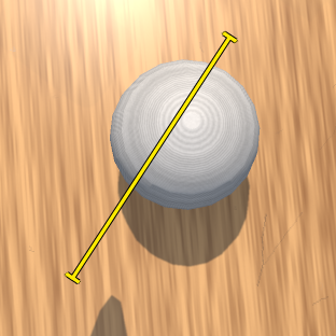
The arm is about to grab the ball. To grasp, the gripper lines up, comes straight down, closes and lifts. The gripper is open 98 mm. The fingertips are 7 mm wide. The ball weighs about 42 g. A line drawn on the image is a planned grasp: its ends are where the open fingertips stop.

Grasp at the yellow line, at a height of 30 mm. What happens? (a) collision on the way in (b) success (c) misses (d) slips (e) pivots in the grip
b
